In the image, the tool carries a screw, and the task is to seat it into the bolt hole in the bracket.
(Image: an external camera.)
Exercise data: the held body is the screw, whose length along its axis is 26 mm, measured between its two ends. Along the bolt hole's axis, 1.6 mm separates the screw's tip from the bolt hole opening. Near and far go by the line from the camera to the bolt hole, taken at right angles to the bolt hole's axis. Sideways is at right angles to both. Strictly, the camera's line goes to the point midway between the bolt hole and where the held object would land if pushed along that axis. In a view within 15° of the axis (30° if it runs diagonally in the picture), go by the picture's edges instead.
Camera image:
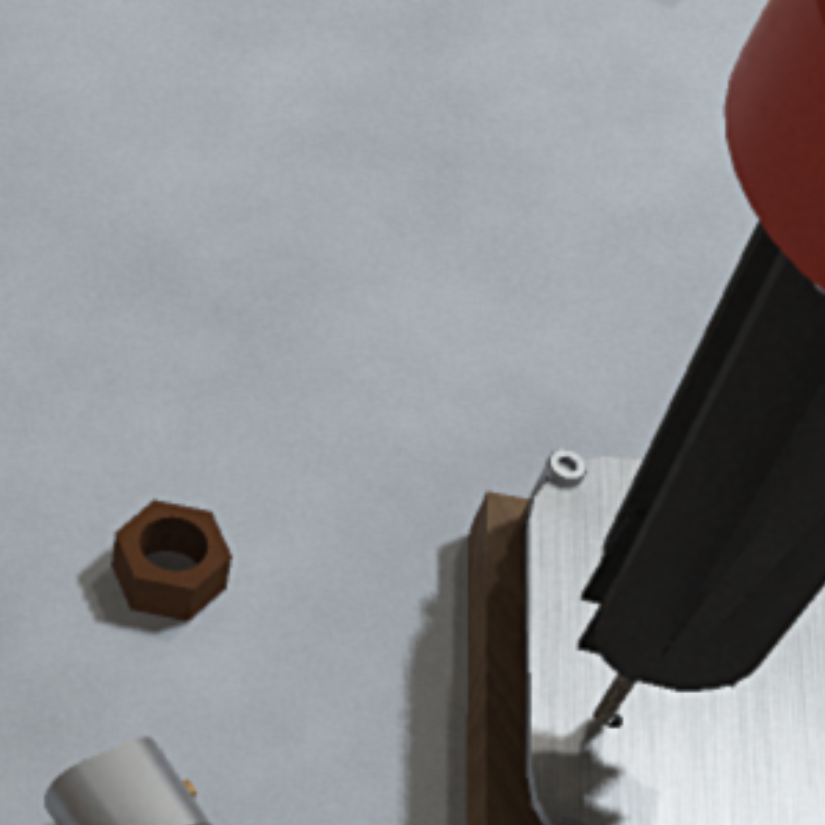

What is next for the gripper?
Tilt the screw's tail end 2 degrees left and 5 degrees away from the camera, pivoting on its tip. Shift the screw 1.4 mm right and 1.9 mm away from the camera. Then slide it straight in.

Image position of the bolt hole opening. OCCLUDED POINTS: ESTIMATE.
(612, 719)

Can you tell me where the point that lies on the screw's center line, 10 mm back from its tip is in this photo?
(624, 682)

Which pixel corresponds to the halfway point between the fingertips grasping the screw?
(656, 641)

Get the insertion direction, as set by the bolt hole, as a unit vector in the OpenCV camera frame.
[-0.19, 0.65, 0.73]

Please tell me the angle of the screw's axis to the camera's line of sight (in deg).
36 degrees

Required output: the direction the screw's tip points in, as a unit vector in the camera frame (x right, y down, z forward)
[-0.18, 0.58, 0.80]

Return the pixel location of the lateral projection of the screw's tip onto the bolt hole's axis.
(615, 712)

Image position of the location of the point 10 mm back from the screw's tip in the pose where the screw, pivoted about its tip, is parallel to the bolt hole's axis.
(623, 676)

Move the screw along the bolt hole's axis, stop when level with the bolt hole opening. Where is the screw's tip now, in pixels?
(598, 723)
